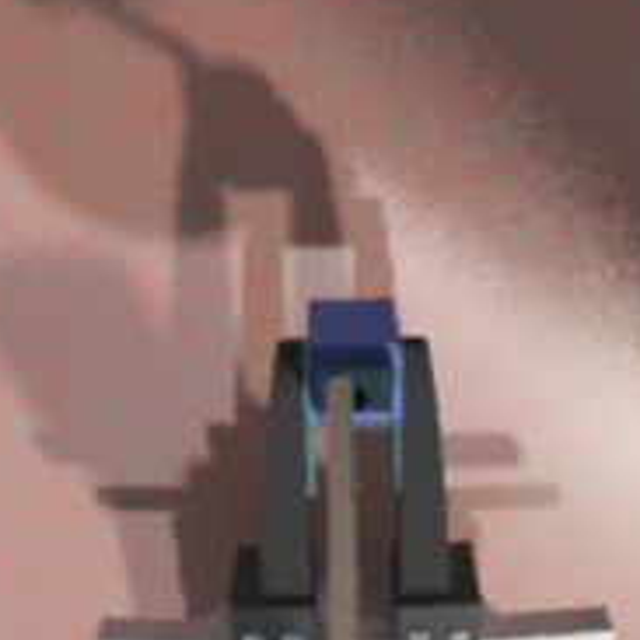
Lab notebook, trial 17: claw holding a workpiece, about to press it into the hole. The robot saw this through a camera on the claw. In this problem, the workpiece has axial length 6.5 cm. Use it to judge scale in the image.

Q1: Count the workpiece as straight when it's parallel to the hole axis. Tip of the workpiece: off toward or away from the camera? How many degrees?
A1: Toward, 19°
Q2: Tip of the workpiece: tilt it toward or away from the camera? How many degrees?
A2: Away, 19°
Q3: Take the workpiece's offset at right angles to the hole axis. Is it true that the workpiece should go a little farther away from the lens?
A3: Yes
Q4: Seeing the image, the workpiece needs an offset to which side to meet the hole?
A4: The right
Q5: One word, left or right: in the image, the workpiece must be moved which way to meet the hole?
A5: right
